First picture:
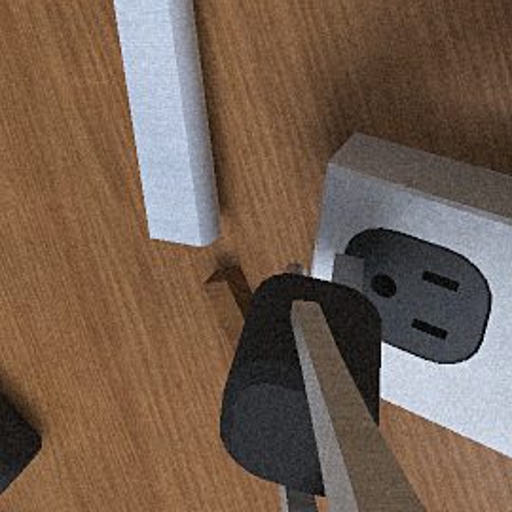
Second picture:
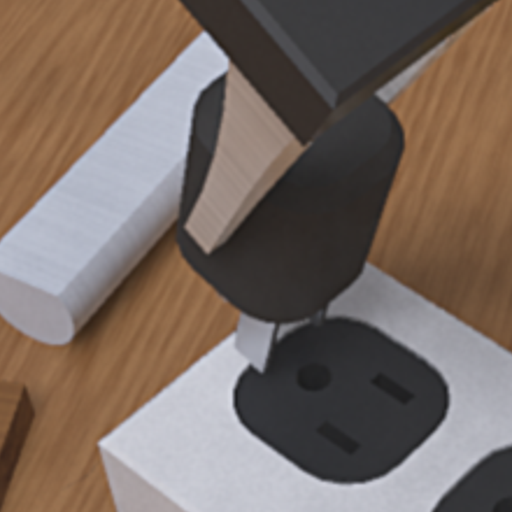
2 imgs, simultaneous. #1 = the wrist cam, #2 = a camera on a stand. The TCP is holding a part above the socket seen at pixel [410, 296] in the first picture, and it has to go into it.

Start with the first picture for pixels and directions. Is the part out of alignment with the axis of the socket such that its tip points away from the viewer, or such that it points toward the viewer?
Away

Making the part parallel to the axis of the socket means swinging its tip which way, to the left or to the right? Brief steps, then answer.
Tip at [322, 276]
30 mm back along its center line: [306, 365]
If it were straight, that would be at [266, 355]
The difference has a component of 39.9 px to the right
At about 5.63 px/mm, that's 39.9 / 5.63 = 7.1 mm
Its rear end leans asin(7.1 / 30) = 14° that way, so its tip points to the left
Answer: Right
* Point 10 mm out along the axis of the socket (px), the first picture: [398, 321]
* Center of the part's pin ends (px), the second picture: [255, 315]
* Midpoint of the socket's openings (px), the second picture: [341, 396]
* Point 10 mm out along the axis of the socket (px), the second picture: [339, 355]
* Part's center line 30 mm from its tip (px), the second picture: [282, 200]
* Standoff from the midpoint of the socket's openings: 5.6 mm
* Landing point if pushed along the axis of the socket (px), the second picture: [258, 338]
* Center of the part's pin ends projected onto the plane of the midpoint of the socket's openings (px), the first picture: [330, 264]

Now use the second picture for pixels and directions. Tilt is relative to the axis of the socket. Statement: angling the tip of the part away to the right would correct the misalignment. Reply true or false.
true

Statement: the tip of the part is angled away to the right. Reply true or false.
false
